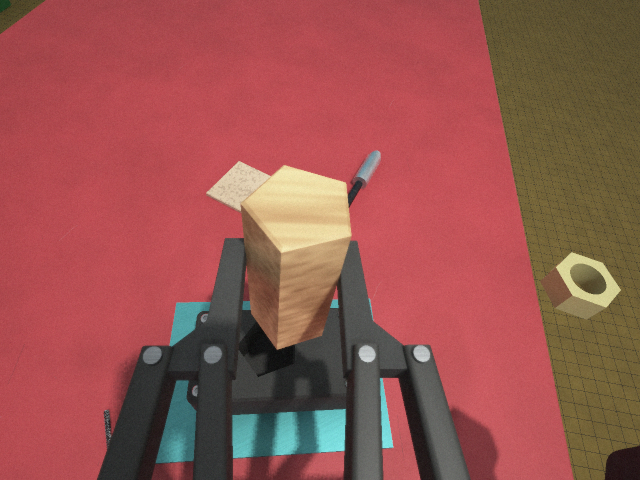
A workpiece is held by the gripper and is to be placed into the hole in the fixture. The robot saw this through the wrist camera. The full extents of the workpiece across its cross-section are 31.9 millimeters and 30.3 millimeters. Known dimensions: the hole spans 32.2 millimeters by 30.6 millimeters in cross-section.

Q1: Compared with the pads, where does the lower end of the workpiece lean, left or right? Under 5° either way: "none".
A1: none
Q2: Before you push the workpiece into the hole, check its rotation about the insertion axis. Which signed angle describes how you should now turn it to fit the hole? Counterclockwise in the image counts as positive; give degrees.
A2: +2°
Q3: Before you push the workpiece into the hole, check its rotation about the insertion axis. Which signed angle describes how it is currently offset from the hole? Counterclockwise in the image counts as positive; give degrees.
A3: -2°
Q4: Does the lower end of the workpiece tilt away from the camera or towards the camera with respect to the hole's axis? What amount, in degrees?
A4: 0°
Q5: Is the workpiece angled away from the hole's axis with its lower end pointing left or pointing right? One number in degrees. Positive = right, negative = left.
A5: -1
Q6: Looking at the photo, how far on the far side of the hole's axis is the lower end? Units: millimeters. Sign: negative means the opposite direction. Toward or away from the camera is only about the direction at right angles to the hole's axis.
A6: -1.7
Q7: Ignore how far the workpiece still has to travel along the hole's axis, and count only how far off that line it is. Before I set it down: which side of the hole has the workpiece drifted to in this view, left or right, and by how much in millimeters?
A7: Right, 9.9 millimeters
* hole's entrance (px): (268, 345)
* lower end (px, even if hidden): (289, 314)
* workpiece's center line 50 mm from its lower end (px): (296, 251)
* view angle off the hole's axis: 20°
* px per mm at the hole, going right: 1.9
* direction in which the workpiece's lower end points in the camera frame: [-0.11, 0.58, 0.81]
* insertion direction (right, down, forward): [-0.09, 0.57, 0.81]
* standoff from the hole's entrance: 42.8 mm
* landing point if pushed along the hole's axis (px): (287, 348)
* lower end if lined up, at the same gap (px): (267, 311)
